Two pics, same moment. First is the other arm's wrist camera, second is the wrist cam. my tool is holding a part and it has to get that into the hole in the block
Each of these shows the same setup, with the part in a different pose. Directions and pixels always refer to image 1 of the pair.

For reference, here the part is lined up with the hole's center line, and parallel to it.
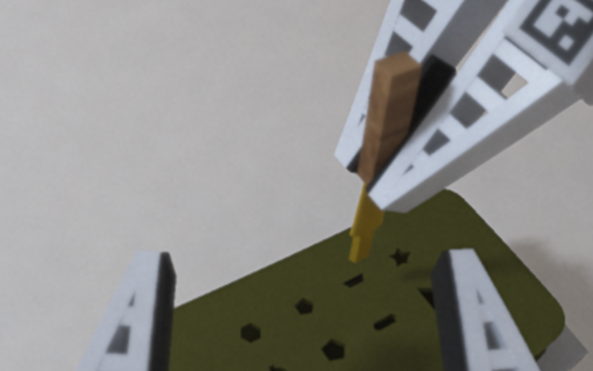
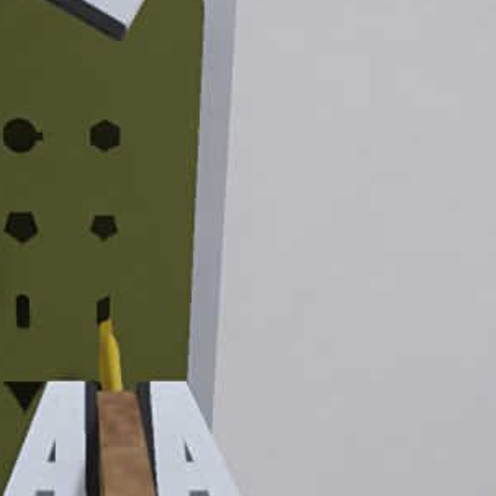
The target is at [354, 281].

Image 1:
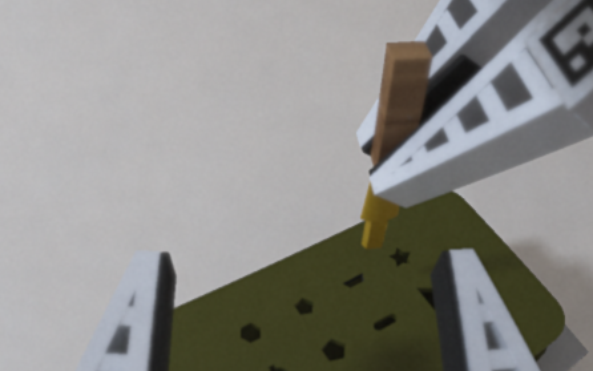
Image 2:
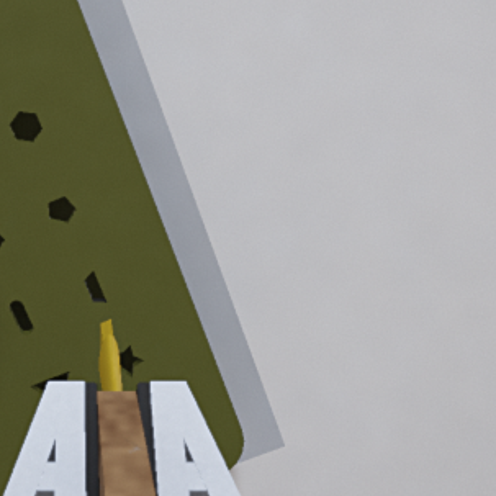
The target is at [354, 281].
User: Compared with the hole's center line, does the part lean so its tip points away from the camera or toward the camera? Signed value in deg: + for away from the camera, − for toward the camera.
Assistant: 2
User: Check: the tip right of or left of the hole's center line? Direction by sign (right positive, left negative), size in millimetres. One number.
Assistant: 2.6
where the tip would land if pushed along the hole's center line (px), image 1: [365, 276]

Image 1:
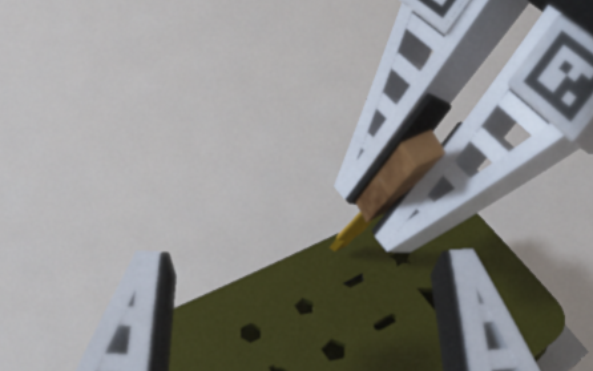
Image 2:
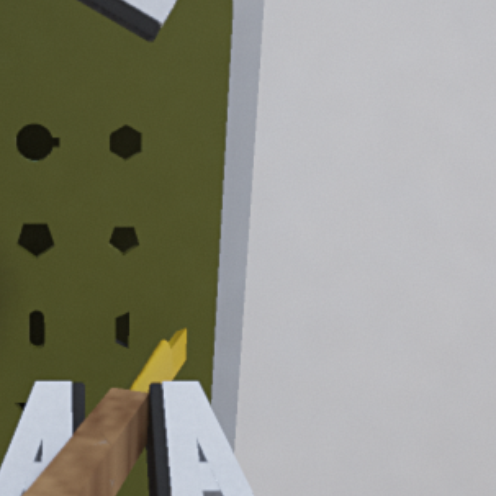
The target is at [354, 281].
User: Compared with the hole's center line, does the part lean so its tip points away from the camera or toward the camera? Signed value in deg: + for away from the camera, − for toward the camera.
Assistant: 16
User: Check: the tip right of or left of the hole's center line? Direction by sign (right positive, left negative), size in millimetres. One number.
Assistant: -5.8
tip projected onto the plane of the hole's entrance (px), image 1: [337, 254]

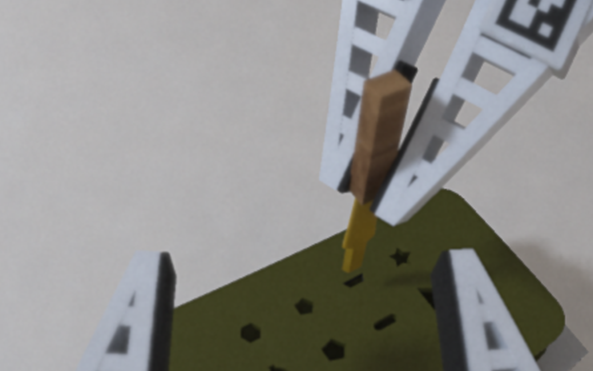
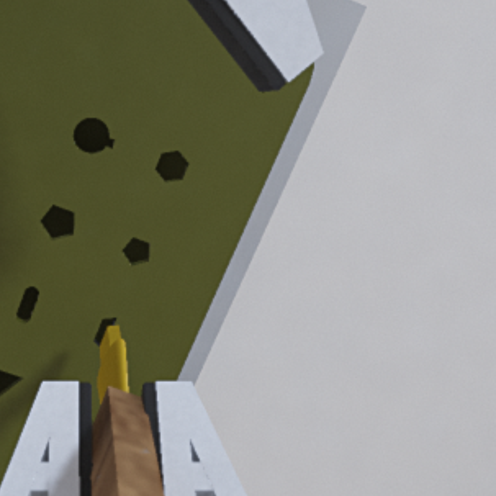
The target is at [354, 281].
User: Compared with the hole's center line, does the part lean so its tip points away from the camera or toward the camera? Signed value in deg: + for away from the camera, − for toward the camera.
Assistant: 1
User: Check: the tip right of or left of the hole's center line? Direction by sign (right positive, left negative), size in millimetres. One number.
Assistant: -1.2
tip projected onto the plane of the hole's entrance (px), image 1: [349, 285]

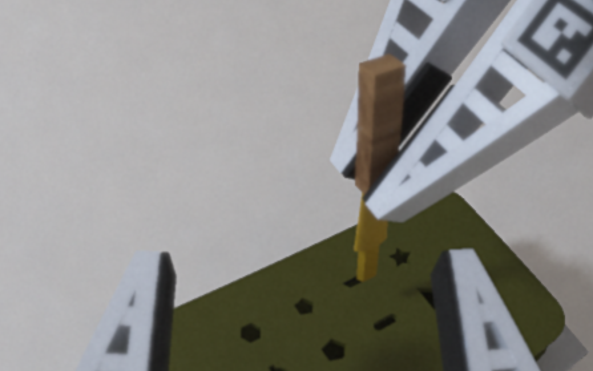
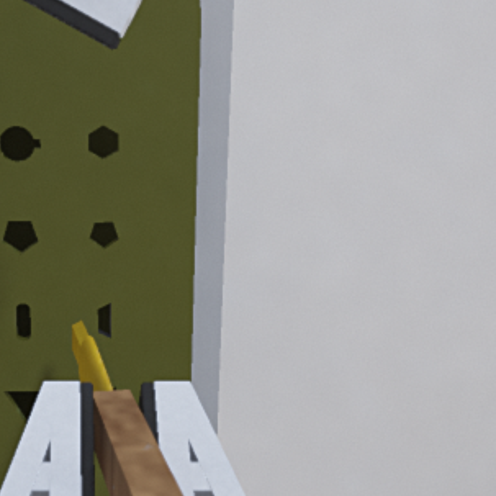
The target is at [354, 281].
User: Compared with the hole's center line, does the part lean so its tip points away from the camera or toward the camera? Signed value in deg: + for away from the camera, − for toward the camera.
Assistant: -5
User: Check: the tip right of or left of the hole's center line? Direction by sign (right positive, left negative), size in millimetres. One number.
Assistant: 3.0
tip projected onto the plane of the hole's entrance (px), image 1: [362, 296]

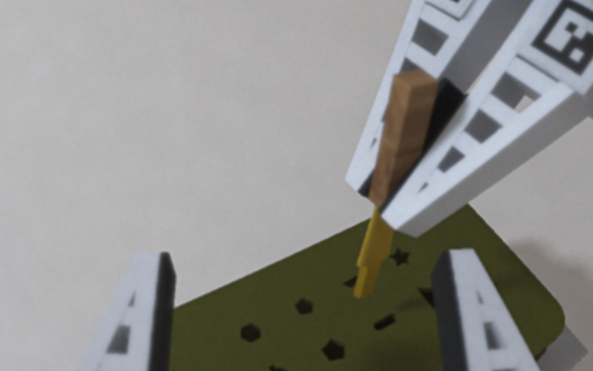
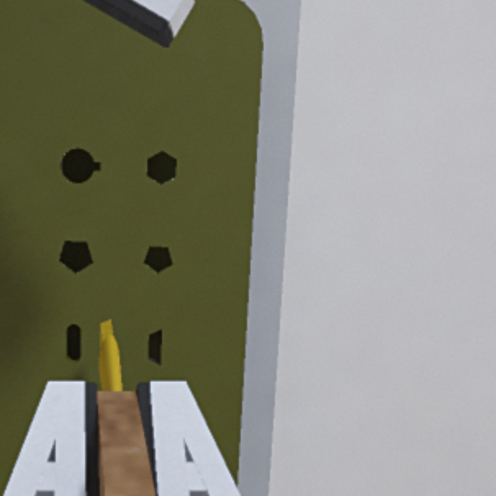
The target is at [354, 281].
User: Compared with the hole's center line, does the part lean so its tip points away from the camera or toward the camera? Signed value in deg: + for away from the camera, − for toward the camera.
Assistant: -9
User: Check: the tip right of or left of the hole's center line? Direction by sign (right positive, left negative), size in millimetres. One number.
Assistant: 3.1
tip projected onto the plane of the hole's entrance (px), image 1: [359, 311]
